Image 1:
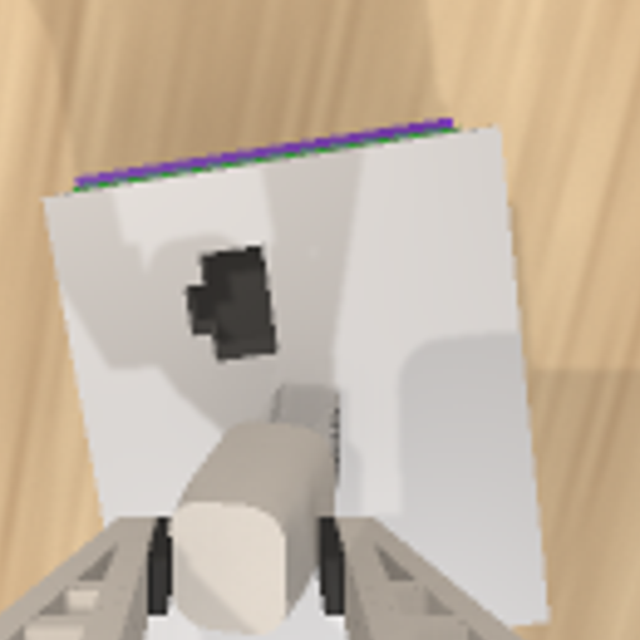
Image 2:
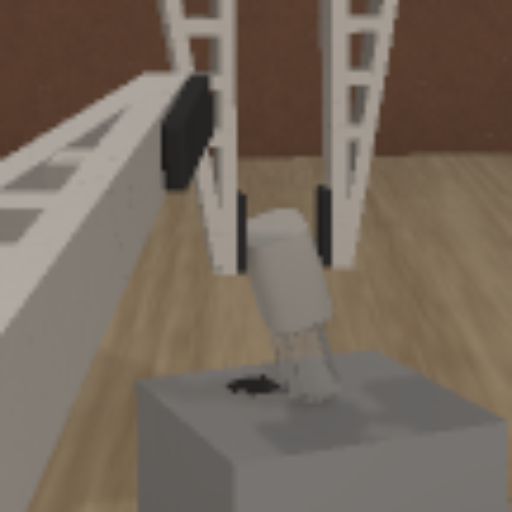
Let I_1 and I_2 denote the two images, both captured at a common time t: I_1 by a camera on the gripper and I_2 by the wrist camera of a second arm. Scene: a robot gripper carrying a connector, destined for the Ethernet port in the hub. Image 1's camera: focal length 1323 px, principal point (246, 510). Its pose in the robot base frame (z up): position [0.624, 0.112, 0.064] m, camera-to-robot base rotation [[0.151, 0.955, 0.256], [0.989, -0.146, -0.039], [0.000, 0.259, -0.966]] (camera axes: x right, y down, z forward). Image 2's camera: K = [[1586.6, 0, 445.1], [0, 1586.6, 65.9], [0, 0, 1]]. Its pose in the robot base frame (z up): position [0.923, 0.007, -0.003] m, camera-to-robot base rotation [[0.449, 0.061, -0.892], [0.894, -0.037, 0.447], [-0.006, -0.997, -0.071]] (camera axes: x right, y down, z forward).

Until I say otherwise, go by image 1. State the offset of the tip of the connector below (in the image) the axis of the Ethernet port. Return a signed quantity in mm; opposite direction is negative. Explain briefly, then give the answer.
Tip at (312, 431), Ethernet port at (239, 304)
Gap along the axis ≈ 3.0 mm
Pushed straight in, it lands at (311, 426)
Its miss has a component of 122.1 px down in the image
Scale that way ≈ 8.72 px/mm
Offset = 122.1 / 8.72 = 14.0 mm
Answer: 14.0

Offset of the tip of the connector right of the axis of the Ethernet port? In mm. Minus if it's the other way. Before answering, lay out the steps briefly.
Tip at (312, 431), Ethernet port at (239, 304)
Gap along the axis ≈ 3.0 mm
Pushed straight in, it lands at (311, 426)
Its miss has a component of 72.8 px right
Scale that way ≈ 8.77 px/mm
Offset = 72.8 / 8.77 = 8.3 mm
Answer: 8.3

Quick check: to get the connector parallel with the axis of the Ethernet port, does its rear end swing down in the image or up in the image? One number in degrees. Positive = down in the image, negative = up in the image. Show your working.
Tip at (312, 431)
30 mm back along its center line: (237, 554)
If it were straight, that would be at (328, 497)
The difference has a component of 62.0 px down in the image
At about 10.4 px/mm, that's 62.0 / 10.4 = 6.0 mm
Its rear end leans asin(6.0 / 30) = 12° that way, so its tip points up in the image
Answer: -12

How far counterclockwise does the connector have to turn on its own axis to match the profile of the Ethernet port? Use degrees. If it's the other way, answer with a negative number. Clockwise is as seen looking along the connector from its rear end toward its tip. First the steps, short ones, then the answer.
Across its tip, its midline runs from (275, 428) to (350, 434)
Matched to the Ethernet port, that would run from (275, 433) to (350, 429)
So it's rolled about 9° clockwise
Answer: 9

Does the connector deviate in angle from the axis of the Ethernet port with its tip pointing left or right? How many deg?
right, 16°

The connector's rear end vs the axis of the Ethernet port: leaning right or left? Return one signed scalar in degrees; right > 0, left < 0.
-16
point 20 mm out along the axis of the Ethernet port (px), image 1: (238, 326)
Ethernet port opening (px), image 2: (257, 385)
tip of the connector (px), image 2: (316, 384)
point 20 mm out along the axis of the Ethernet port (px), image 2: (256, 282)
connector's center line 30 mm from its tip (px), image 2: (276, 242)
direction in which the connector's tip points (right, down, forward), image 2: [0.21, 0.92, 0.34]
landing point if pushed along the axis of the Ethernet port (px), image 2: (317, 400)

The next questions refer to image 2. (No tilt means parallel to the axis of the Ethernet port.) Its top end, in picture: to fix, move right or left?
right
